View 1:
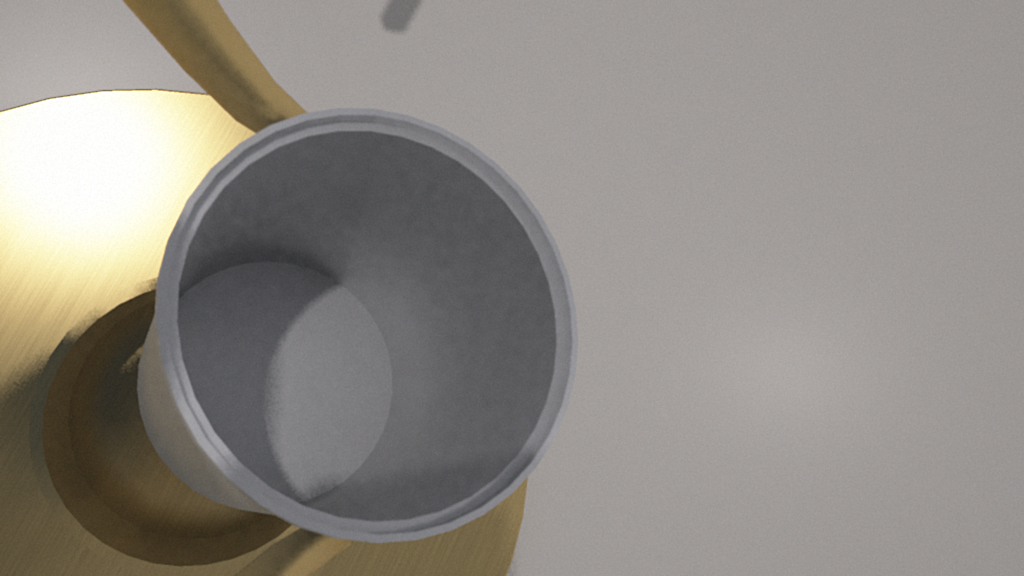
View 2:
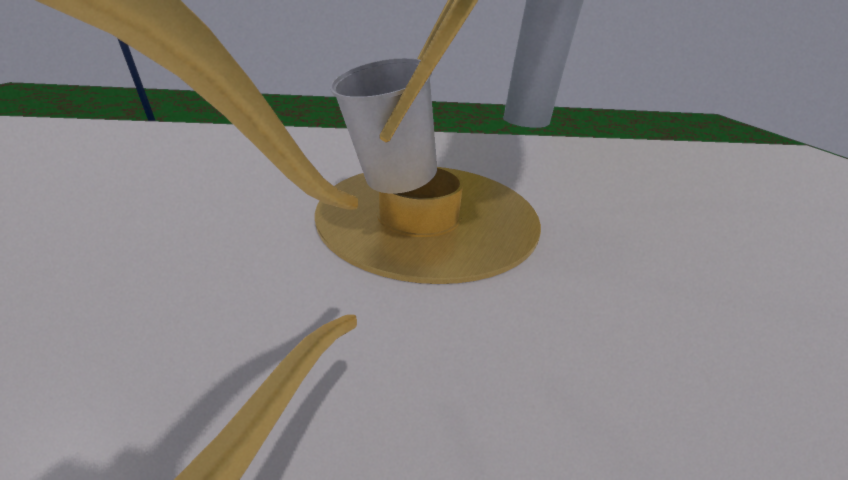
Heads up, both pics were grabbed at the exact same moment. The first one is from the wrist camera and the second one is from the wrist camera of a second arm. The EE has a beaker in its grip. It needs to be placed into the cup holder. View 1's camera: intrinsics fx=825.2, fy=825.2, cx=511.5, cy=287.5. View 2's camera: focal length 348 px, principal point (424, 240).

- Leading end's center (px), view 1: (275, 380)
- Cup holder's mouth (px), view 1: (200, 422)
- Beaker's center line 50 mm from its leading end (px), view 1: (359, 332)
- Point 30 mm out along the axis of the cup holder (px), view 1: (192, 437)
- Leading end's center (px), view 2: (401, 171)
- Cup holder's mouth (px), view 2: (421, 180)
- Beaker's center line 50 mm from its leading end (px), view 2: (385, 100)
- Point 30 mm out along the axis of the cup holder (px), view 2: (423, 139)
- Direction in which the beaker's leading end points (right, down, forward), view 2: [0.14, 0.72, 0.68]
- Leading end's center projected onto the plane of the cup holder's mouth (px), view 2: (401, 184)
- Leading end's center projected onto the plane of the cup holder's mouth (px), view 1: (273, 379)
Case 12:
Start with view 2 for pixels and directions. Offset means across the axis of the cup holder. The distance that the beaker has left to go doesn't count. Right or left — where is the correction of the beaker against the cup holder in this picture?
Right
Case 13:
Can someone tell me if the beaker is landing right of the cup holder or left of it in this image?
It's landing left of it.
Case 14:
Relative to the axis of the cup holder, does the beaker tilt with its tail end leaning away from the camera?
No
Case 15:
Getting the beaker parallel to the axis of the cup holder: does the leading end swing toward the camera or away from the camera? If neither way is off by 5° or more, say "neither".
Toward
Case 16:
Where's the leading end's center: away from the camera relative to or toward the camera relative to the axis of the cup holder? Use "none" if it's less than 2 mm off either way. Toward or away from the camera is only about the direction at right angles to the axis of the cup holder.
Toward
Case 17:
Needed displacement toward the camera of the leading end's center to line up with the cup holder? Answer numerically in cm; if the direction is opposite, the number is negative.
-0.83
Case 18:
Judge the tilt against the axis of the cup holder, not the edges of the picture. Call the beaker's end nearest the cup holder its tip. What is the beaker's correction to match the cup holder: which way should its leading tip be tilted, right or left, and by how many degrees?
Left, 11 degrees
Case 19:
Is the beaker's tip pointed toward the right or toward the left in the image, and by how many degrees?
Toward the right, 11°
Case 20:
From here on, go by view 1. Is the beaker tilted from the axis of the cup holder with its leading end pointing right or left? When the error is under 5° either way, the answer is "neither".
Left
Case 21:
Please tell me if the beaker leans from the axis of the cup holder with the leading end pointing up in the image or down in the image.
Down
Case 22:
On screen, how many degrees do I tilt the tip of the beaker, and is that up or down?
10°, up
